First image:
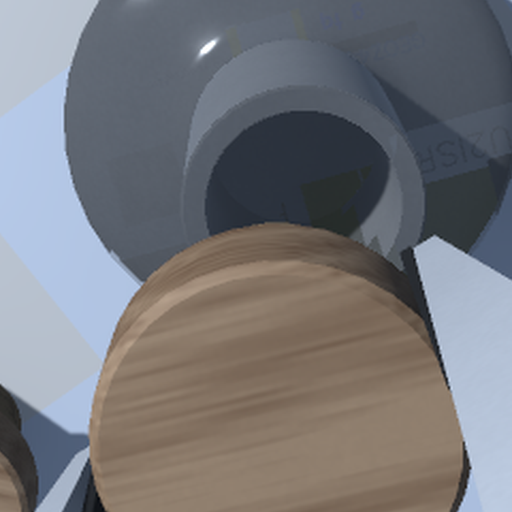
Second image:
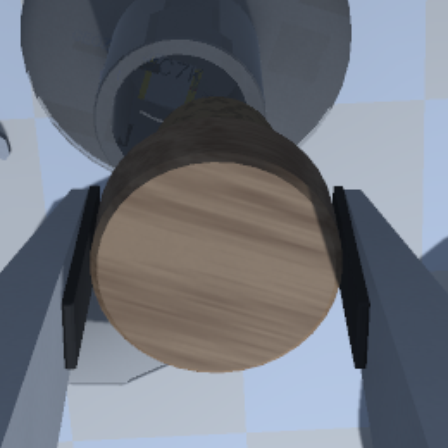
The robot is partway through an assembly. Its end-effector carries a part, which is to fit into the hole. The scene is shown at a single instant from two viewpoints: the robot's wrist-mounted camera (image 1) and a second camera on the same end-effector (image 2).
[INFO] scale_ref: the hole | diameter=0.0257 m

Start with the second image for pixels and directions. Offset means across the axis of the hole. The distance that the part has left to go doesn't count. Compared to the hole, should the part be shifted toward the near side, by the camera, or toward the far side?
Toward the far side, 3.2 mm.
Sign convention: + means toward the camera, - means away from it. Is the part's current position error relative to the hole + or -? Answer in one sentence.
The error is +.
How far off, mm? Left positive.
-6.5 mm
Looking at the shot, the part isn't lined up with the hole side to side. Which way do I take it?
Left
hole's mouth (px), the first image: (303, 206)
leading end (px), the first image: (276, 311)
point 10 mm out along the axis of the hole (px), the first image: (306, 228)
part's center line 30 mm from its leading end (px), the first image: (278, 413)
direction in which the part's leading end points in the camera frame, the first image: [0.06, -0.21, 0.98]
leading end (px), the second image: (215, 155)
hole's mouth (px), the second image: (179, 120)
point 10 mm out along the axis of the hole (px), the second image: (178, 140)
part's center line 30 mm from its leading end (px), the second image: (216, 242)
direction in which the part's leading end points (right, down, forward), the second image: [-0.03, -0.39, 0.92]
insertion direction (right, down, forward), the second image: [-0.02, -0.37, 0.93]
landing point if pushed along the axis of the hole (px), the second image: (215, 105)
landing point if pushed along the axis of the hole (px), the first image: (272, 251)
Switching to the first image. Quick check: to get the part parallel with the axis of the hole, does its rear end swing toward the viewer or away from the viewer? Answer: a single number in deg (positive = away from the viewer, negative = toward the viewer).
1
